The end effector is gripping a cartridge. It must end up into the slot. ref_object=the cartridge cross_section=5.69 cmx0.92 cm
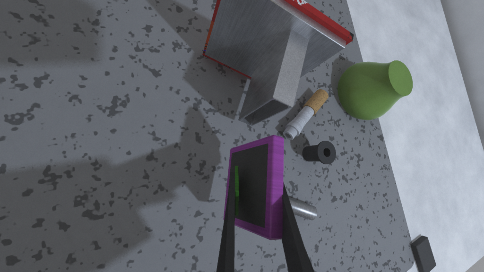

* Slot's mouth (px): (260,115)
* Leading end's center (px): (253,143)
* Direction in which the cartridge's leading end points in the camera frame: [0.08, -0.96, 0.28]
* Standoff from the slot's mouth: 21.9 mm
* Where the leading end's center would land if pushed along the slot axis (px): (260,116)
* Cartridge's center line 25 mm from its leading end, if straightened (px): (243,176)

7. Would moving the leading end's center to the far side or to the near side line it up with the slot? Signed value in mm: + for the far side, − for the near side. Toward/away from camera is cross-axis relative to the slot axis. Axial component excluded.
-2.9

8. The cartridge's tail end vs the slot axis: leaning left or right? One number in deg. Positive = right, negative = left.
11.5

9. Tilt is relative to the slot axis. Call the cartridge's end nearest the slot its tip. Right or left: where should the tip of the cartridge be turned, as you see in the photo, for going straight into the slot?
right

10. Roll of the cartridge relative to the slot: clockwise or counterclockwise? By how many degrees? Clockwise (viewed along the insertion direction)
9.5° clockwise

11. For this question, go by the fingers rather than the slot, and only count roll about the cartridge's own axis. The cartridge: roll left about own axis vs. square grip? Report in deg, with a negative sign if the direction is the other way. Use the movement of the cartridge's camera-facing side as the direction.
-29.1
